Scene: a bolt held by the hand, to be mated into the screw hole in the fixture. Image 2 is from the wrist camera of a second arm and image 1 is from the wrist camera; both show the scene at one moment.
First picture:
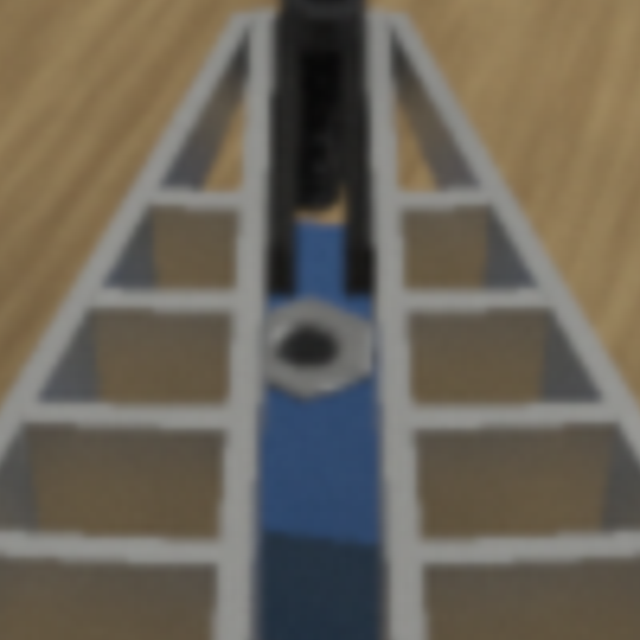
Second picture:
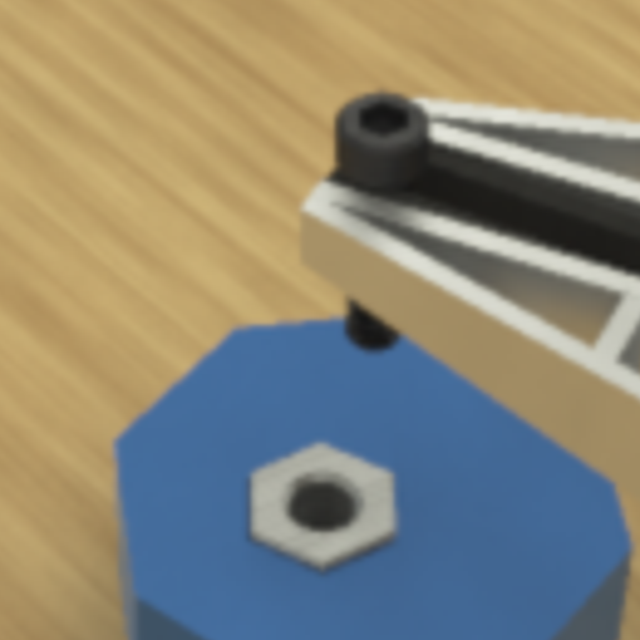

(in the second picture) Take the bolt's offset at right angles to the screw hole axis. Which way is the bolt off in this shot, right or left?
It's off to the right.
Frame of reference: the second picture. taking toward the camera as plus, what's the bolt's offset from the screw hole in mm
+1.4 mm
